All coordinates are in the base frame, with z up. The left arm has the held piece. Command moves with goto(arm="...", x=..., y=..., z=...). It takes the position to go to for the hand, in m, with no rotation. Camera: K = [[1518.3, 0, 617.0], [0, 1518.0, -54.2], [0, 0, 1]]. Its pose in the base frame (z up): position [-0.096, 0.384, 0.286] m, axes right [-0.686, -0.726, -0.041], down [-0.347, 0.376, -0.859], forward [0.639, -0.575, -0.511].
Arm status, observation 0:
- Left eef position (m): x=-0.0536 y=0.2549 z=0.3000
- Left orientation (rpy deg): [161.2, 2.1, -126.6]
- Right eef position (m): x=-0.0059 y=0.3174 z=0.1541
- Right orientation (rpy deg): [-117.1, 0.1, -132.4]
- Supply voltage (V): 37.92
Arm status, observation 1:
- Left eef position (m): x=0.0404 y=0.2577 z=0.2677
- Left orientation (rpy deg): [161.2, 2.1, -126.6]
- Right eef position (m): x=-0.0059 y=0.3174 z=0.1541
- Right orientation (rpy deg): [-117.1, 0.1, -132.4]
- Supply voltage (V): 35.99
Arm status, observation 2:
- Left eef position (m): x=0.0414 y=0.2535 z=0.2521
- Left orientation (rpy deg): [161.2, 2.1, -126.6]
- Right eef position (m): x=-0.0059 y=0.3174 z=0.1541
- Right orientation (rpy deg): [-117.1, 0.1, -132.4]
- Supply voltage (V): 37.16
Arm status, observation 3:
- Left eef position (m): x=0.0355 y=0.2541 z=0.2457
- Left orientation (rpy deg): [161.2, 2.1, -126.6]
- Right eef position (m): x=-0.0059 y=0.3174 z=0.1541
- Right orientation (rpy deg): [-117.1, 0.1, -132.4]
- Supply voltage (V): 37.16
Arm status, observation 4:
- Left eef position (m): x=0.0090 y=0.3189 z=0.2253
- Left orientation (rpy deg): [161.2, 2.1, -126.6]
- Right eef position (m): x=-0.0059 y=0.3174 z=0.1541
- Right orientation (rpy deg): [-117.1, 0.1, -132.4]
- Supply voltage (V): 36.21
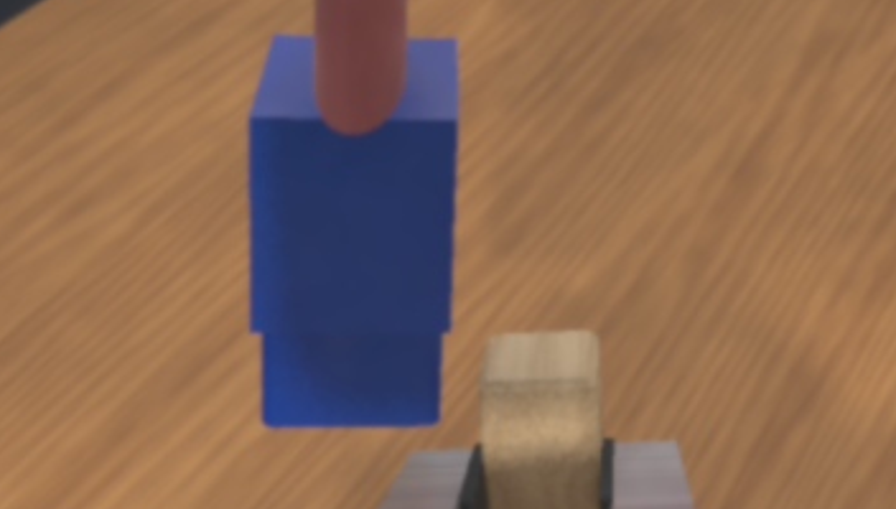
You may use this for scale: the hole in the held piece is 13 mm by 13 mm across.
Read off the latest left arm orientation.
[161.2, 2.1, -126.6]

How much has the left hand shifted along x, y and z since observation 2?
x=-0.0324 y=0.0654 z=-0.0268

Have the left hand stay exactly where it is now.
goto(arm="left", x=0.0090, y=0.3189, z=0.2253)
